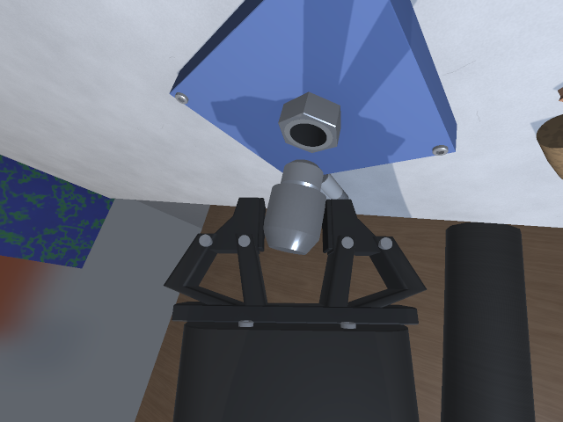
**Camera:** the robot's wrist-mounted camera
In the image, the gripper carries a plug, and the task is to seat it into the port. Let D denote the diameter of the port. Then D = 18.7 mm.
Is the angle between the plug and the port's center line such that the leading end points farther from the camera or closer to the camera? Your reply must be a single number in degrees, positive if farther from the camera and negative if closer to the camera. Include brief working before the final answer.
Leading end at (304, 166)
30 mm back along its center line: (291, 228)
If it were straight, that would be at (289, 227)
The difference has a component of 0.6 px farther from the camera
At about 0.53 px/mm, that's 0.6 / 0.53 = 1.1 mm
Its back end leans asin(1.1 / 30) = 2° that way, so its leading end points closer to the camera
Answer: -2
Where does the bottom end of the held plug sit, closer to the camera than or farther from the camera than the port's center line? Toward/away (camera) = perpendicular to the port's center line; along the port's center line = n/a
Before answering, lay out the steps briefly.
Leading end at (304, 166), port at (308, 135)
Gap along the axis ≈ 18.3 mm
Pushed straight in, it lands at (312, 132)
Its miss has a component of 3.8 px closer to the camera
Scale that way ≈ 1.22 px/mm
Offset = 3.8 / 1.22 = 3.1 mm
Answer: Closer
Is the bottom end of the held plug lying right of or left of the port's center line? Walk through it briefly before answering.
Leading end at (304, 166), port at (308, 135)
Gap along the axis ≈ 18.3 mm
Pushed straight in, it lands at (312, 132)
Its miss has a component of 3.8 px right
Scale that way ≈ 2.05 px/mm
Offset = 3.8 / 2.05 = 1.9 mm
Answer: Right
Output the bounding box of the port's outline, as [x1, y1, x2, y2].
[289, 123, 326, 146]
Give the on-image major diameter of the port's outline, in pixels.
38 px
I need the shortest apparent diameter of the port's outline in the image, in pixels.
22 px
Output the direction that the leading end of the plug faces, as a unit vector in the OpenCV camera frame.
[0.21, -0.95, 0.25]
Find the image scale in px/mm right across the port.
2.0
